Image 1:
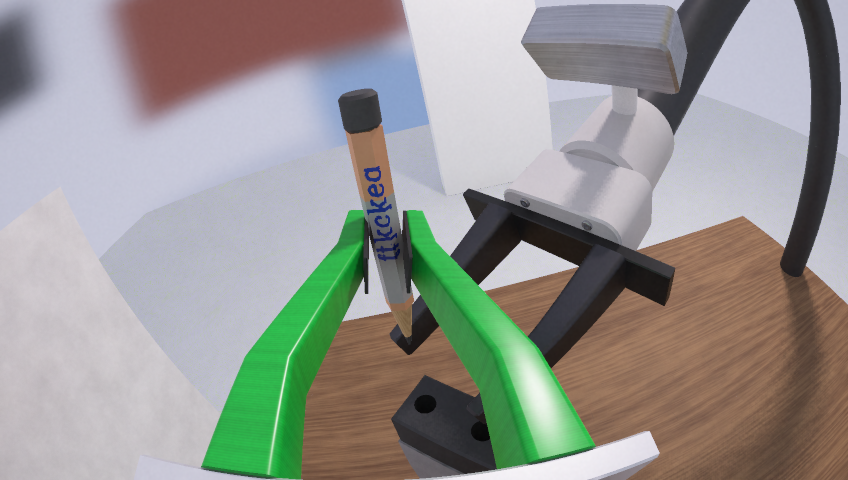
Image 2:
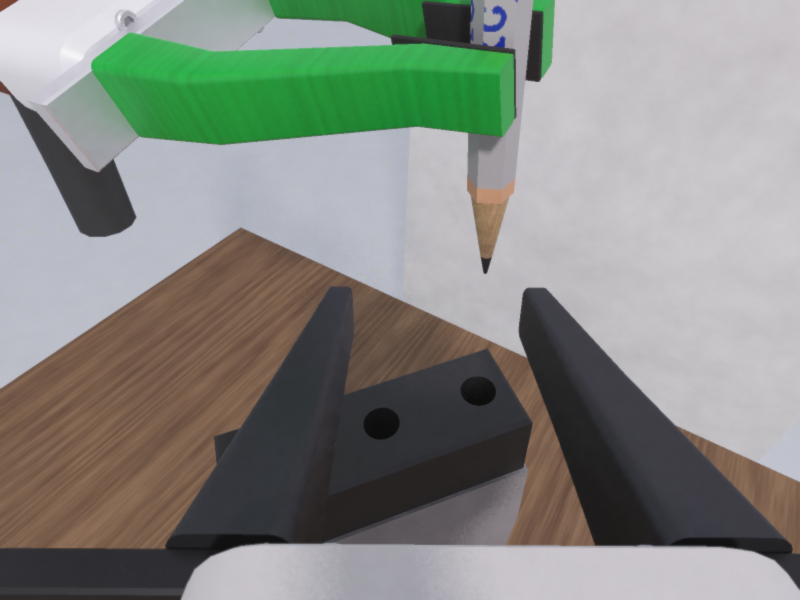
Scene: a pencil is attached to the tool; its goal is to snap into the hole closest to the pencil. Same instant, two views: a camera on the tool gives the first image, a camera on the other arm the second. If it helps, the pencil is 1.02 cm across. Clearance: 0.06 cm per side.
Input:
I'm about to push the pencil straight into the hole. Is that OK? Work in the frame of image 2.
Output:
Yes. It's lined up and straight, so push it straight in.

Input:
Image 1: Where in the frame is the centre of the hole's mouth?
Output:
[425, 404]

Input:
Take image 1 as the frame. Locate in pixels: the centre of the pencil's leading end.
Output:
[409, 343]

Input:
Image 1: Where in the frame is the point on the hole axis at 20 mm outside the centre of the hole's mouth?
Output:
[420, 384]

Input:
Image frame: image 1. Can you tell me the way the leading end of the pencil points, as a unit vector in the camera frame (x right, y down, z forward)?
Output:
[0.12, 0.81, 0.57]

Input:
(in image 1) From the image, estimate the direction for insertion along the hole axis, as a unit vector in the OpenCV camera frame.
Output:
[0.12, 0.81, 0.57]

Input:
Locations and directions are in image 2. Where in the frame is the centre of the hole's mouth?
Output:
[478, 390]

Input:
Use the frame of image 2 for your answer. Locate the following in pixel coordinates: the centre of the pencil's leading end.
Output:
[485, 272]

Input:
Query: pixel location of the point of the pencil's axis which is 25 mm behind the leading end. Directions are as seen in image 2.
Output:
[490, 188]

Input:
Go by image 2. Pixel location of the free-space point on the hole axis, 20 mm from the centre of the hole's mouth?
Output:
[480, 351]

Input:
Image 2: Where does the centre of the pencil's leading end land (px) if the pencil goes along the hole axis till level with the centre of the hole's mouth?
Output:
[477, 390]

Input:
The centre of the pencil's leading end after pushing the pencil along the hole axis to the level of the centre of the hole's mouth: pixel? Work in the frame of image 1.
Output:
[425, 404]
